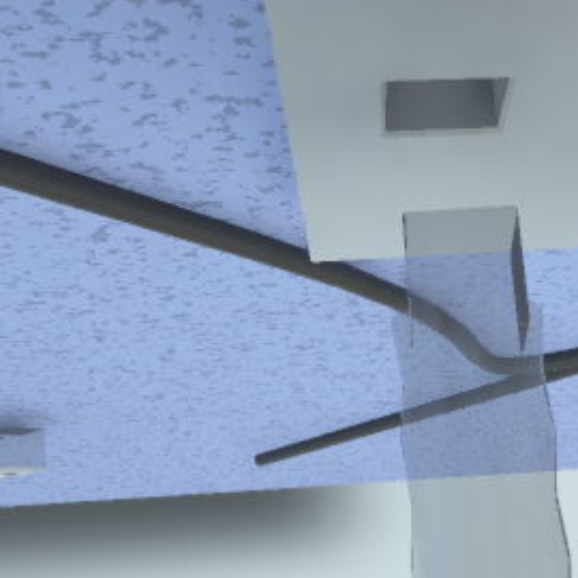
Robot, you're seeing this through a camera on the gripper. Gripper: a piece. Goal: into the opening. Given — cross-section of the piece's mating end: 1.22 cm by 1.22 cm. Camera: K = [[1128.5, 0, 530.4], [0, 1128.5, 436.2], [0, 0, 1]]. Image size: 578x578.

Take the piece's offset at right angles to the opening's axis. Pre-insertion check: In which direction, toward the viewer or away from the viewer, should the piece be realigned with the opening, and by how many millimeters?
Away from the viewer, 5 mm

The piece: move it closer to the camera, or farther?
Farther

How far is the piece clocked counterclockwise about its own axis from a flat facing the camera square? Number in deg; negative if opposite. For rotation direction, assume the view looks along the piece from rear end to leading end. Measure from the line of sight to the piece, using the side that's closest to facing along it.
-4

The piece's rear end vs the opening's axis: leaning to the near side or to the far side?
Near side

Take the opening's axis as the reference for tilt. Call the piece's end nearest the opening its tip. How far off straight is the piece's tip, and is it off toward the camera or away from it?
5°, away from the camera

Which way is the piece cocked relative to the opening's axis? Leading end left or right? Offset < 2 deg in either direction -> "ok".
ok
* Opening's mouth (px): [445, 109]
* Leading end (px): [458, 231]
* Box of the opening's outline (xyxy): [385, 79, 511, 136]
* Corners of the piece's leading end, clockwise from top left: [404, 212], [514, 205], [507, 249], [407, 255]
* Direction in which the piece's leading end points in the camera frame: [-0.11, -0.97, 0.23]
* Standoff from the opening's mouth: 17 mm
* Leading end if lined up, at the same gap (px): [458, 245]
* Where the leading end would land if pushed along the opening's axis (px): [445, 89]
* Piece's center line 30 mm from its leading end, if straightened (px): [483, 500]
